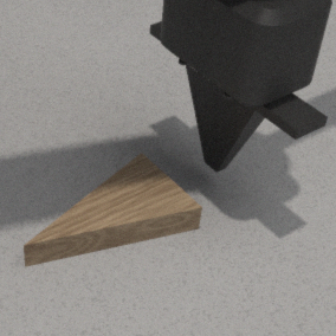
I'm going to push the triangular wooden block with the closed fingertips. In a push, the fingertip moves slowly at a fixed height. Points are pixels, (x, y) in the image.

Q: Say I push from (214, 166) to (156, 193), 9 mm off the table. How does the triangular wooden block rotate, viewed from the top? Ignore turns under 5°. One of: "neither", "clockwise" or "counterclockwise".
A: neither
